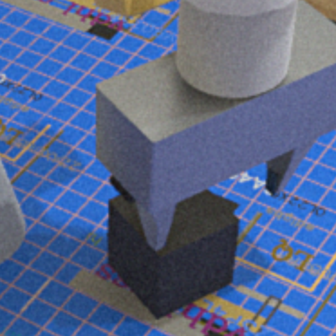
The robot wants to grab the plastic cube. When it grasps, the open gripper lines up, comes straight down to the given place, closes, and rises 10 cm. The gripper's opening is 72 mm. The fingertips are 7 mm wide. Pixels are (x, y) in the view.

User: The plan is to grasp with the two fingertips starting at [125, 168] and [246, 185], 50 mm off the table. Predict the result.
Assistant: It slips out as the fingers close.
